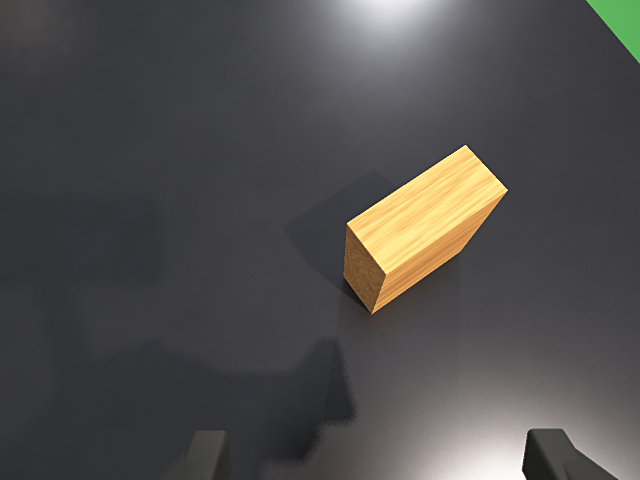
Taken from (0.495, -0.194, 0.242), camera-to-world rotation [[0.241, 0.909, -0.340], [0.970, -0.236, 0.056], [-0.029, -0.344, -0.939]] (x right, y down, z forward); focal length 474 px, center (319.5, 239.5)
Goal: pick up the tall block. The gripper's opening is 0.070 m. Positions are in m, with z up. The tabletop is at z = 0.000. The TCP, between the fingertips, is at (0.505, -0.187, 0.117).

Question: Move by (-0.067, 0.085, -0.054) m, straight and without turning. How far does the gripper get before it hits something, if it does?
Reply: About 0.088 m

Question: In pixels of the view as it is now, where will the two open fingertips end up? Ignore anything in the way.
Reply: (433, 212) and (608, 209)

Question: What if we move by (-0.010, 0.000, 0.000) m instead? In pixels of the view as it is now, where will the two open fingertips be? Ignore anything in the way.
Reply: (223, 407) and (507, 405)

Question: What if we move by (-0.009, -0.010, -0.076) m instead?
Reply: (241, 419) and (418, 418)

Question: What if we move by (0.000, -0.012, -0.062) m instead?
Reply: (233, 446) and (427, 445)
